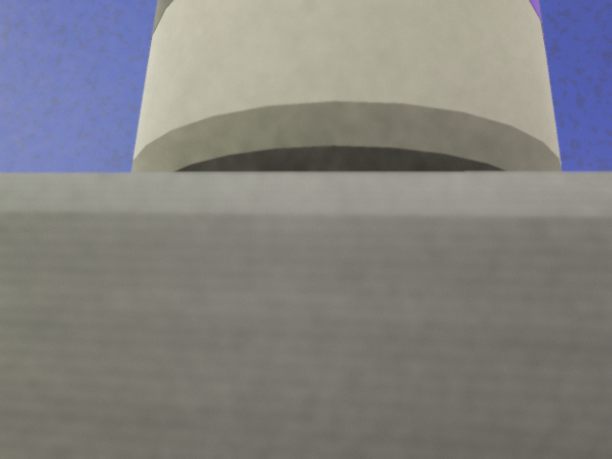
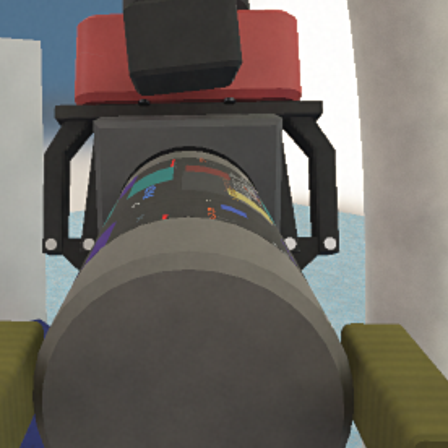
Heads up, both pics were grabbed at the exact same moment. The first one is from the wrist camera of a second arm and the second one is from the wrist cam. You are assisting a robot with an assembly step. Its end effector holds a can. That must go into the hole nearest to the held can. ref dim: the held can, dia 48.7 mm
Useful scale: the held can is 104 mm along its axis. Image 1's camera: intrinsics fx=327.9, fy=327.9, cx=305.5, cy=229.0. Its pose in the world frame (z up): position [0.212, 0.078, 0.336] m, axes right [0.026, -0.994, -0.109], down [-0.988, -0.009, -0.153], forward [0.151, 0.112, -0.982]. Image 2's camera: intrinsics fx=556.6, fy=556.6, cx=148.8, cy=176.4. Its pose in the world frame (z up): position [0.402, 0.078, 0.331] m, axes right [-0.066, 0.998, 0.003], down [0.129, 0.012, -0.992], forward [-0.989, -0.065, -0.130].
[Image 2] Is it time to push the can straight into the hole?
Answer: Yes. It's lined up and straight, so guide it straight in.
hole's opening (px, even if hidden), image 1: (333, 264)
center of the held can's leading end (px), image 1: (333, 223)
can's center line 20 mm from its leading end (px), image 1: (336, 90)
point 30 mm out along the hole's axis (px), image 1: (336, 62)
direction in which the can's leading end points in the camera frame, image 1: [-0.03, 0.98, -0.21]
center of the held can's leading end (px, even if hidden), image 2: (188, 222)
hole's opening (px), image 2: (188, 218)
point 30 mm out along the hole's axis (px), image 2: (188, 245)
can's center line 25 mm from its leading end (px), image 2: (188, 246)
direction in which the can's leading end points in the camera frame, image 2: [0.07, -0.19, 0.98]
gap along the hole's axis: 5.5 mm
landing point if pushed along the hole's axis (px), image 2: (188, 218)
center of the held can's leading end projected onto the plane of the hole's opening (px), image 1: (333, 264)
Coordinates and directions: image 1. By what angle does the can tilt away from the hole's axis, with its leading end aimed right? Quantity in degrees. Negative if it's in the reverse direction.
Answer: 0
